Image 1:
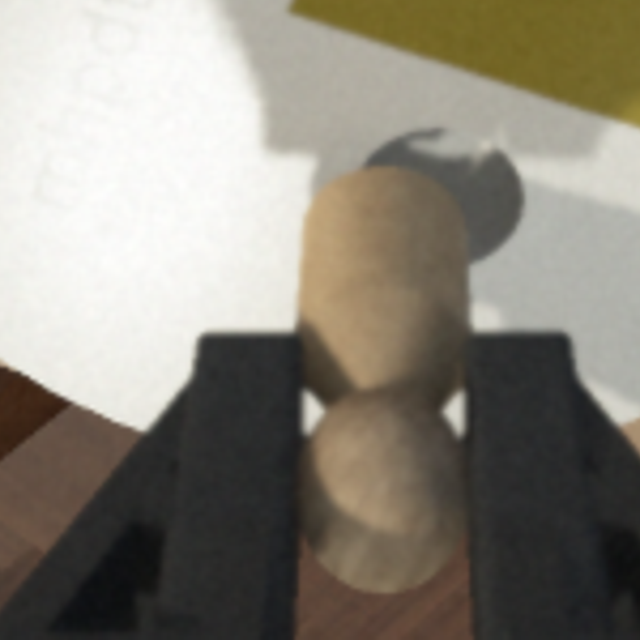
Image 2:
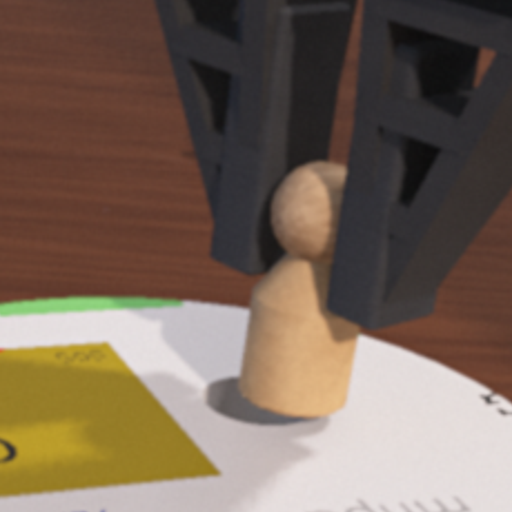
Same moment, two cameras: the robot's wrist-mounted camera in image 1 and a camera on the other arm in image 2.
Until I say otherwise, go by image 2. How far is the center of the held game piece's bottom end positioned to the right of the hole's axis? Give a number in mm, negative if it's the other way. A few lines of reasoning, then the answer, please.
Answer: Leading end at (291, 396), hole at (259, 400)
Gap along the axis ≈ 1.9 mm
Pushed straight in, it lands at (289, 412)
Its miss has a component of 31.8 px to the right
Scale that way ≈ 8.91 px/mm
Offset = 31.8 / 8.91 = 3.6 mm
Final answer: +3.6
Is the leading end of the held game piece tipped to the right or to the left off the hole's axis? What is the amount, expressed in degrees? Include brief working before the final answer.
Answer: Leading end at (291, 396)
20 mm back along its center line: (320, 226)
If it were straight, that would be at (315, 227)
The difference has a component of 4.7 px to the right
At about 9.39 px/mm, that's 4.7 / 9.39 = 0.5 mm
Its rear end leans asin(0.5 / 20) = 1° that way, so its leading end points to the left
Final answer: left, 1°
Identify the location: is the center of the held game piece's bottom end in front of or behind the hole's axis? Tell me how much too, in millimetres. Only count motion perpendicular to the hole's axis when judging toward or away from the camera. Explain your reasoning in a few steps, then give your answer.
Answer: Image 2: leading end at (291, 396), hole at (259, 400)
Image 1: leading end at (384, 226), hole at (438, 200)
Let g be the gap along the axis, d the offset away from image 2's camera, and s the offset to the right in image 2
s ≈ 3.6 mm
In image 2 it looks 0.9 mm out along the axis: 0.91 g + 0.41 d = 0.9
In image 1 it looks -4.1 mm across the axis (right is positive): 0.62 d - 0.78 s = -4.1
Solving: g = 1.9 mm, d = -2.1 mm
Final answer: in front, 2.1 mm
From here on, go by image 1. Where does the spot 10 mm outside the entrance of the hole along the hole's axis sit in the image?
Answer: (441, 300)
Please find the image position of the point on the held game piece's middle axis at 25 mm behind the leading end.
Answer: (383, 542)
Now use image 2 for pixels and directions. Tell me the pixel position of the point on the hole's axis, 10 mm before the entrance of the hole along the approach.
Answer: (269, 318)
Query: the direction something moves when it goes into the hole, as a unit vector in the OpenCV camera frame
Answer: [-0.11, 0.90, 0.43]
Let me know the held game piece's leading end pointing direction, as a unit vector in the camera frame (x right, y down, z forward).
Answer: [-0.14, 0.91, 0.39]
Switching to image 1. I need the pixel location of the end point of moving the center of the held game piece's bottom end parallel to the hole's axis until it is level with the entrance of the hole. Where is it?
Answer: (384, 208)
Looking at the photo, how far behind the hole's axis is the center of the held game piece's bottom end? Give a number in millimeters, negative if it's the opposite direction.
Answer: +0.7
